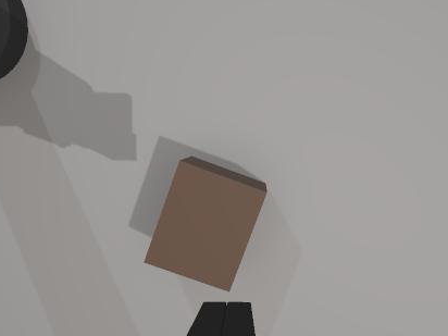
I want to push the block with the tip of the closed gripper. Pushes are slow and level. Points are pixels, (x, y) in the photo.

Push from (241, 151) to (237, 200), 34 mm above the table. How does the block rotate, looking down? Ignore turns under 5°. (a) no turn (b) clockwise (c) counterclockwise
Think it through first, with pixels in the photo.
In the photo, it goes mostly down.
The center of mass is at (209, 219). Projected to the push's height, it's at (206, 225).
The push's line passes right of the center of mass.
Pushing down, right of the center of mass, turns it clockwise.
Answer: b
